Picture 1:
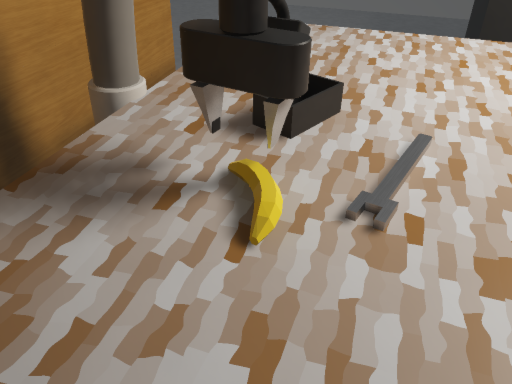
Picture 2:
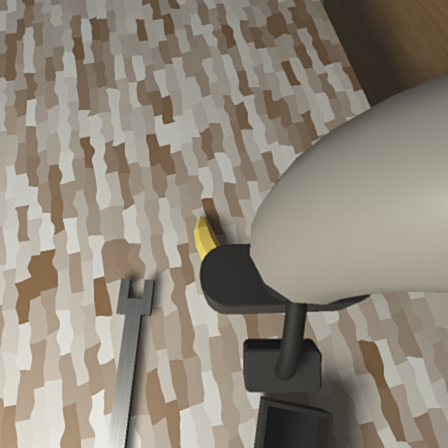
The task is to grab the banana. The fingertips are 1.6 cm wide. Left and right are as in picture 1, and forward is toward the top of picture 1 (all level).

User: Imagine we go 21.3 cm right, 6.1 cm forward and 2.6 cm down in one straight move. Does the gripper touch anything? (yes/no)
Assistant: no
